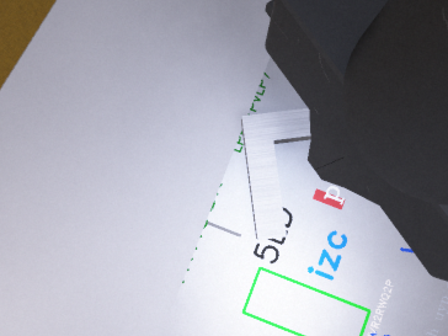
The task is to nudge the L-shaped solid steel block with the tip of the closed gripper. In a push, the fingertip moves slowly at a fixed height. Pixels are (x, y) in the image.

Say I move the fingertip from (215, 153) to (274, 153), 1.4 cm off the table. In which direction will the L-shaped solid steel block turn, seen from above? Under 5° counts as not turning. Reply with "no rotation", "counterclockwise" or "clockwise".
no rotation
